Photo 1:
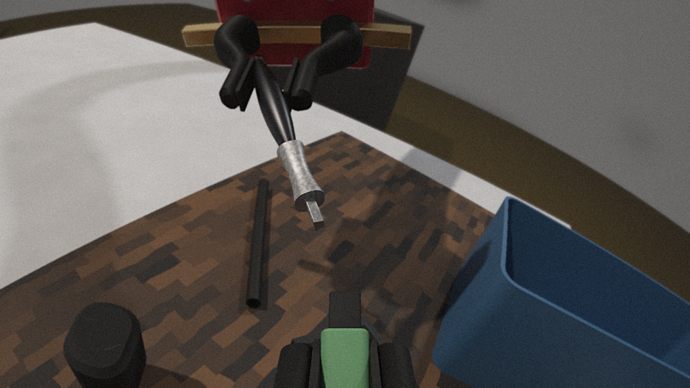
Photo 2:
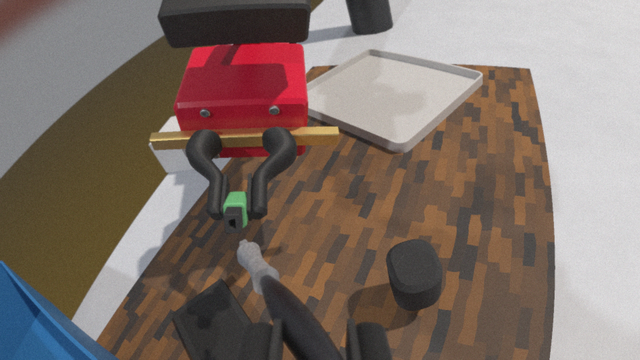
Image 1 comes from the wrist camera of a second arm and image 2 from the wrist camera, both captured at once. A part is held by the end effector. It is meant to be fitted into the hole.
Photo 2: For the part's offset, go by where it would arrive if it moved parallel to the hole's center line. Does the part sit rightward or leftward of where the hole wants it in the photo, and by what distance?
Rightward, 5.9 mm
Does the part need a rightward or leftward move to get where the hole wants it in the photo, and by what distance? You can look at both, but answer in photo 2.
Leftward, 5.9 mm
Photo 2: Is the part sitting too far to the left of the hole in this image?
No
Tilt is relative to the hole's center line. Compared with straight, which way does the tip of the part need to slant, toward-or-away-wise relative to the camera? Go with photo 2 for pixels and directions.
Toward the camera
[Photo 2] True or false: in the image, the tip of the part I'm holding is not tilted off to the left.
False
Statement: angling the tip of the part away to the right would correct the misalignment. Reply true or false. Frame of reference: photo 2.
true
